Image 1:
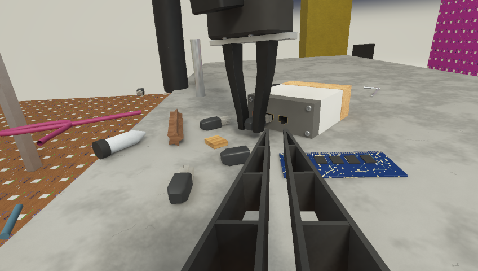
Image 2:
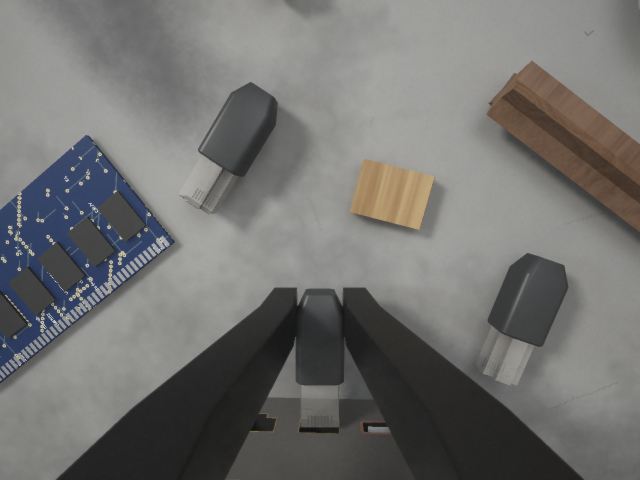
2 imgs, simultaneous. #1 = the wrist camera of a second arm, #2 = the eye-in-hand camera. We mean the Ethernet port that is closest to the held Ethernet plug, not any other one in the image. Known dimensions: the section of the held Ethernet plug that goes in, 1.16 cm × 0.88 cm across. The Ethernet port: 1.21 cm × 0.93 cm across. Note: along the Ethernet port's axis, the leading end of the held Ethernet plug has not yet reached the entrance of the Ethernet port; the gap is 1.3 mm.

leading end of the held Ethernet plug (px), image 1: [268, 117]
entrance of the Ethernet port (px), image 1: [269, 116]
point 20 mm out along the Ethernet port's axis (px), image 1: [259, 120]
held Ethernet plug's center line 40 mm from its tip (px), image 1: [248, 126]
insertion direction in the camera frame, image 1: [0.66, -0.31, 0.68]
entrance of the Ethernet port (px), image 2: [319, 425]
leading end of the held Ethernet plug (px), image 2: [319, 421]
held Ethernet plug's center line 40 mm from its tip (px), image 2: [320, 295]
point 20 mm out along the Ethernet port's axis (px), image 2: [319, 364]
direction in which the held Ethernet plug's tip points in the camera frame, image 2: [0.00, 0.99, 0.11]
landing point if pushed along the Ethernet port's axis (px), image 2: [319, 425]
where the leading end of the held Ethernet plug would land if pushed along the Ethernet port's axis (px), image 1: [269, 116]
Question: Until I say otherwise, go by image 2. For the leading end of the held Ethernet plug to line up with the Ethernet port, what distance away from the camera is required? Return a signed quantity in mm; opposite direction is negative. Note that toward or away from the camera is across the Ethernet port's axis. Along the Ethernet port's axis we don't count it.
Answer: -0.2
